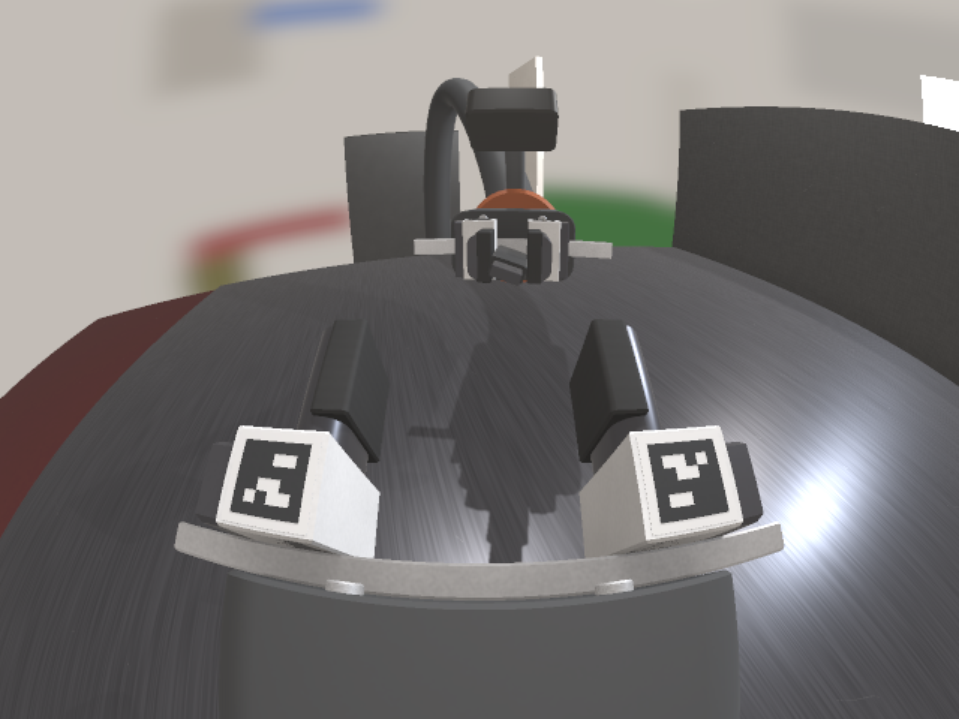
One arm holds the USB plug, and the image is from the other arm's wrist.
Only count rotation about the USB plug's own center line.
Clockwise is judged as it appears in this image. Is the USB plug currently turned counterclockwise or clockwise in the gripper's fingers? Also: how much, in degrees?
Clockwise, 18.5°
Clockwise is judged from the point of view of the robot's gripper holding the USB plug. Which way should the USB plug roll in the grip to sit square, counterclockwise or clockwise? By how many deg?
Clockwise, 18.5°
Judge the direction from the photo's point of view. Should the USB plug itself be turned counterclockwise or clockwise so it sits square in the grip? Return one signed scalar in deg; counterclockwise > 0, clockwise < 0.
+18.5
